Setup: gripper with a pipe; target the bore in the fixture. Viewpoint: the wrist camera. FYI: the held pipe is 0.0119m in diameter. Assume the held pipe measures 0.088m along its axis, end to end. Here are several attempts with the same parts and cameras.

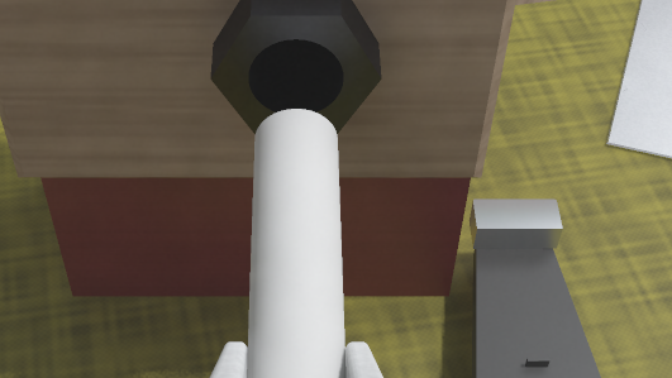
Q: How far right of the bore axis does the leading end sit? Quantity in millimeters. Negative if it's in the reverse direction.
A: 0.0
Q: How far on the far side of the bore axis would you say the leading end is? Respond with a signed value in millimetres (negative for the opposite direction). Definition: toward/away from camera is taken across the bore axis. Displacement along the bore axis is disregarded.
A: 5.2
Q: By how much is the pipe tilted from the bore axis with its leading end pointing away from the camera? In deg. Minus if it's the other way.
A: 0
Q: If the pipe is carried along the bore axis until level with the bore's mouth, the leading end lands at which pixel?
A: [296, 107]
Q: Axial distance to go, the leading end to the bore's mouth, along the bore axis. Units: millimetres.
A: 7.2 mm

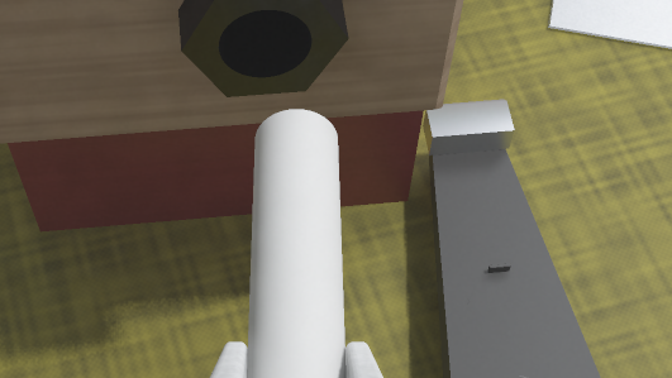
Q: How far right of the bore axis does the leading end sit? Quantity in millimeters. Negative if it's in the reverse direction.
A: 2.7
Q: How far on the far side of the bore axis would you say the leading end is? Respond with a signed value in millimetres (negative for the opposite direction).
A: 4.6
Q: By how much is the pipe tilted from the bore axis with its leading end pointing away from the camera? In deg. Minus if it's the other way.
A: 10
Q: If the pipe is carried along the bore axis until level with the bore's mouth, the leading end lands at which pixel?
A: [286, 64]
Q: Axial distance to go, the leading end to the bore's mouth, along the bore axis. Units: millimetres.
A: 14.5 mm

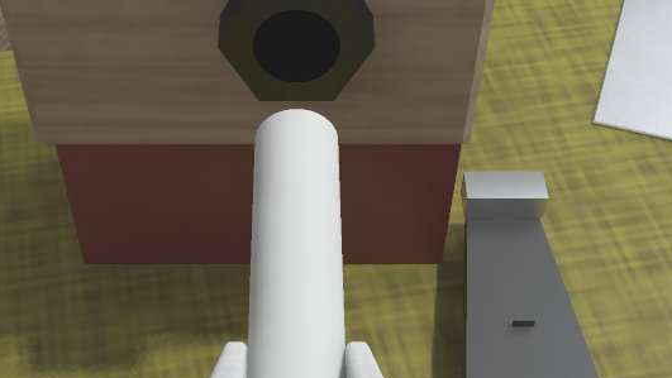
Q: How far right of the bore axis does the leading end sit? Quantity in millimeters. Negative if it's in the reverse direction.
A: 0.0
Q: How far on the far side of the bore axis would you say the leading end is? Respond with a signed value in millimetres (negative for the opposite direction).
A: 0.0
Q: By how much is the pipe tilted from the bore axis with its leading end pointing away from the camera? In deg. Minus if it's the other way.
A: 0
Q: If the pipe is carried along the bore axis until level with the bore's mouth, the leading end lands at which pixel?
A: [296, 47]
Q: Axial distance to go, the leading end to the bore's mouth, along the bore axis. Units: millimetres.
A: 21.4 mm

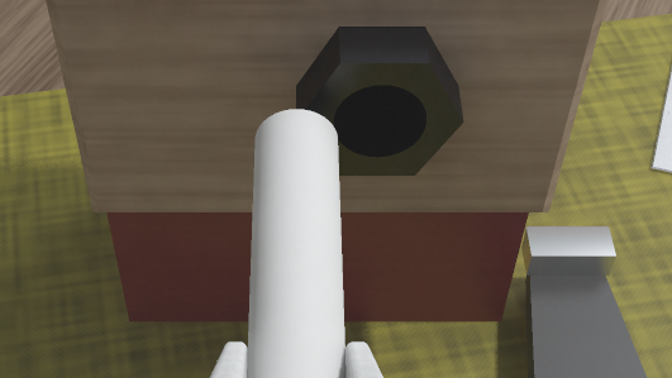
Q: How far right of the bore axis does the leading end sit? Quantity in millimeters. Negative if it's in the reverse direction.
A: -12.1
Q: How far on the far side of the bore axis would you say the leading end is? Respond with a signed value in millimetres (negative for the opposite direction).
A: -1.1
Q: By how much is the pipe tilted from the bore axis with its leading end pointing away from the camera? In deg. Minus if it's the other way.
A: 0
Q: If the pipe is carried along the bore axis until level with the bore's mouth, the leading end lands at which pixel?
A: [296, 120]
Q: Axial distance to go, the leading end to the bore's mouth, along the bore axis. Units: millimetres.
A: 4.5 mm

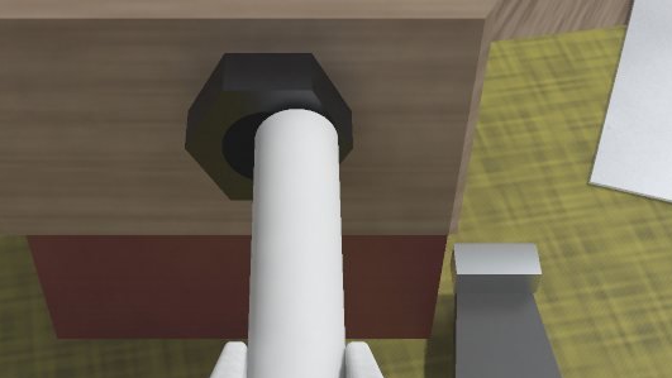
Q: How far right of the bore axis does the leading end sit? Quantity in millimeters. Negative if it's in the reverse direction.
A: 4.0
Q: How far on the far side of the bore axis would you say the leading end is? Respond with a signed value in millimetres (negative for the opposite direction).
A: -2.2
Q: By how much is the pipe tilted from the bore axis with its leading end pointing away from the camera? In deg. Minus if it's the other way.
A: 0
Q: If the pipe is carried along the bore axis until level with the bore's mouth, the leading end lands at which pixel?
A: [296, 137]
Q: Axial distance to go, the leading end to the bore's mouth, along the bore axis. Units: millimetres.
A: 0.9 mm

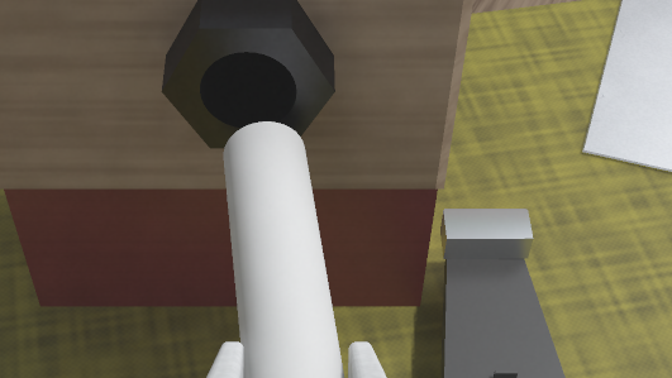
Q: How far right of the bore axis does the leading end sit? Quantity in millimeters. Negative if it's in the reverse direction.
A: 2.6
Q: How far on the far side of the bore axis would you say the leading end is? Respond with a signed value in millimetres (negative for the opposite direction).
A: 7.8
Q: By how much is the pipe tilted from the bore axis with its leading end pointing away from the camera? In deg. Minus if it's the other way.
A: 4
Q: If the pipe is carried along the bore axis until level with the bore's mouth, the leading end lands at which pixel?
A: [264, 134]
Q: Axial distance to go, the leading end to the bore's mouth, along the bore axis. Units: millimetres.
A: 4.3 mm

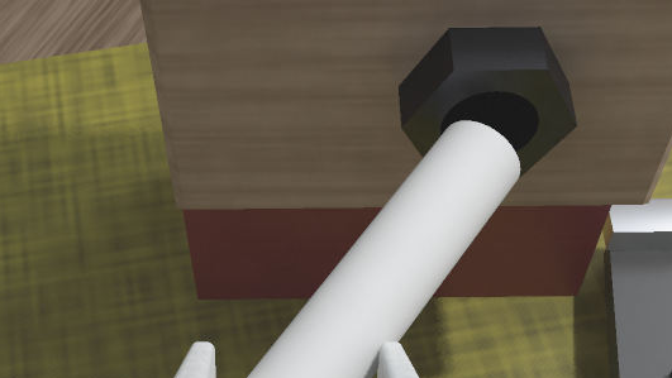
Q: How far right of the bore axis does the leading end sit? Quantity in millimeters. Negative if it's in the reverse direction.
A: -1.6
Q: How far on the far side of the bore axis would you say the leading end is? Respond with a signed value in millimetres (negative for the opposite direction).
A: -1.0
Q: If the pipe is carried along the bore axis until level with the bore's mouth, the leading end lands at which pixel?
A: [476, 124]
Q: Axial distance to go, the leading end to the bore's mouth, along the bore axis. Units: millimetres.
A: 5.8 mm

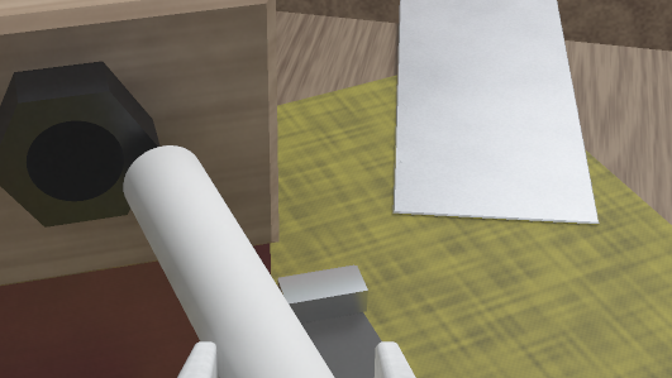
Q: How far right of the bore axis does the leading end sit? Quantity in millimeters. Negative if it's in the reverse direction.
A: 11.5
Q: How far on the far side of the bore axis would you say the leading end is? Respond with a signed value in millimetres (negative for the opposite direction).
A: 4.2
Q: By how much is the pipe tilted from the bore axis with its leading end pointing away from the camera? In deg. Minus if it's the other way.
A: -1
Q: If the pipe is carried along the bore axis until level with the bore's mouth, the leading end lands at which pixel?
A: [160, 170]
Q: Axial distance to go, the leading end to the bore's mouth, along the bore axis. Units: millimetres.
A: 2.6 mm
